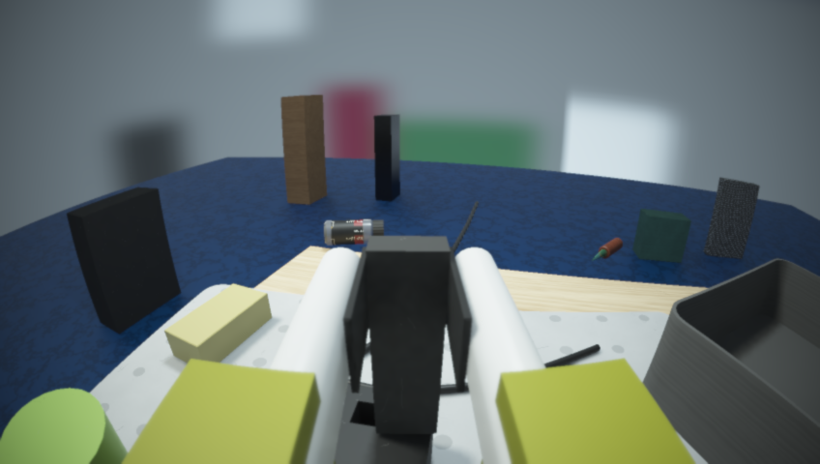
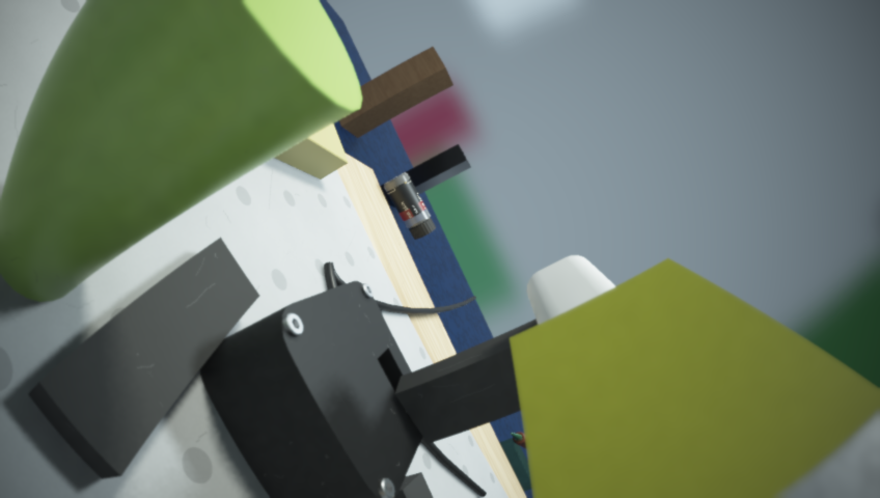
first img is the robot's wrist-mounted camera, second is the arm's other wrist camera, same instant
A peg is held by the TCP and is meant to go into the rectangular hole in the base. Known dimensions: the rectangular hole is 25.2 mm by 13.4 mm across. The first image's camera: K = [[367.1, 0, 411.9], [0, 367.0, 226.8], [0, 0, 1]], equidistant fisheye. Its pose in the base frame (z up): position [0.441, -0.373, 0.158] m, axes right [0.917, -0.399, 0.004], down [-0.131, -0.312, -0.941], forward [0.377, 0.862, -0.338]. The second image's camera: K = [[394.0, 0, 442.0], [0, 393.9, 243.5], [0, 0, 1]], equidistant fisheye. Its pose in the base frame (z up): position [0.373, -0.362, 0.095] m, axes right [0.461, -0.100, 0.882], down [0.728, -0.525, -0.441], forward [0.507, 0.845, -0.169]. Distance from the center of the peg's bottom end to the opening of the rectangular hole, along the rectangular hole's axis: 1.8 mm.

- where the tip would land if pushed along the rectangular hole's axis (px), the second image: [410, 411]
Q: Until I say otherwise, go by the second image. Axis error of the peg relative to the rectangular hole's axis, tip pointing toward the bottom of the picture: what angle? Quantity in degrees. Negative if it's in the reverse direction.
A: -0.2
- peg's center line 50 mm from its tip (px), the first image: [407, 324]
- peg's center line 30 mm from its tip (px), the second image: [491, 380]
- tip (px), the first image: [406, 422]
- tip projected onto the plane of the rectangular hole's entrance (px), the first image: [406, 425]
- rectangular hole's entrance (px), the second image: [398, 382]
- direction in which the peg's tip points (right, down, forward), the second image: [-0.89, 0.43, 0.16]
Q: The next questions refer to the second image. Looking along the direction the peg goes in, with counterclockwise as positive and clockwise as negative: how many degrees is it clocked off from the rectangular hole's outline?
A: 9.9°
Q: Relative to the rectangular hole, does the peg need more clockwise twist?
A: Yes.
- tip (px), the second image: [414, 410]
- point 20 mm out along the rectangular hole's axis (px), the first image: [380, 383]
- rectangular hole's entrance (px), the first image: [382, 415]
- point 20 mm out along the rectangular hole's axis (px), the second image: [447, 363]
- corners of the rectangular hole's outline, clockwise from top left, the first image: [358, 400], [414, 408], [409, 431], [349, 422]
